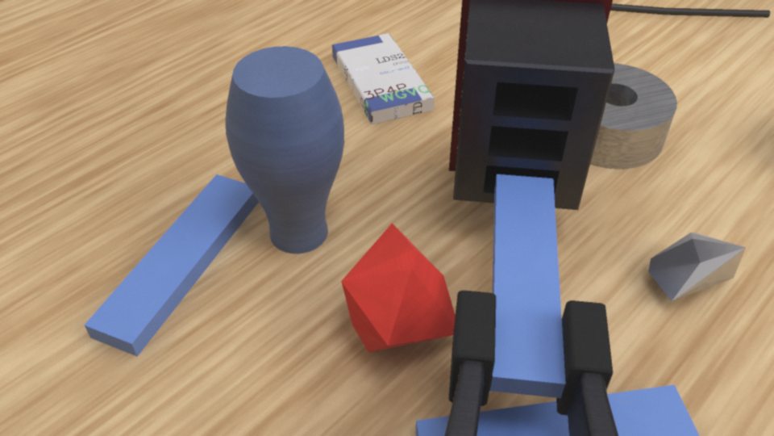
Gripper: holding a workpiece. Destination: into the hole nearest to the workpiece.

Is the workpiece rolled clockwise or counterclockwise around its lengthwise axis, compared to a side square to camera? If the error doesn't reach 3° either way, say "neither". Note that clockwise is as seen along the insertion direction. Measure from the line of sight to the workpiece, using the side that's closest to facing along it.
Clockwise

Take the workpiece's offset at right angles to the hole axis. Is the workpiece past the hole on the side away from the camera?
Yes

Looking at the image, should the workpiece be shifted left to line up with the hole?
Yes

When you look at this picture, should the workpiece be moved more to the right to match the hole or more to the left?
left
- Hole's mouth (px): [520, 181]
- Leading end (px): [523, 184]
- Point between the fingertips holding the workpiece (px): [525, 321]
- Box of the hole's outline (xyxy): [483, 165, 559, 198]
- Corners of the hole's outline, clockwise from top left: [486, 165], [559, 170], [553, 198], [483, 192]
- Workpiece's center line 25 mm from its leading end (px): [524, 239]
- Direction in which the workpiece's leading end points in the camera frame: [0.12, -0.71, 0.70]

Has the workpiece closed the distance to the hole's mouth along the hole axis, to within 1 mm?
Yes
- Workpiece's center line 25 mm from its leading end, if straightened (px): [524, 239]
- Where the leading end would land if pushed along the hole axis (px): [523, 183]
